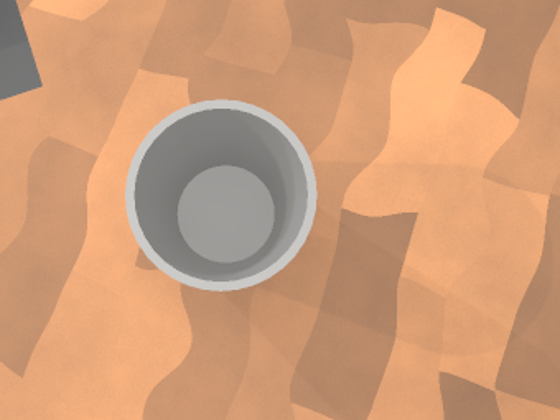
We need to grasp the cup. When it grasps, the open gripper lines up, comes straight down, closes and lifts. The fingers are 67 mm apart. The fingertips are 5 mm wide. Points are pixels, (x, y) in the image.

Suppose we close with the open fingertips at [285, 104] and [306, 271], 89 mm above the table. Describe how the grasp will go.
It slips out as the fingers close.
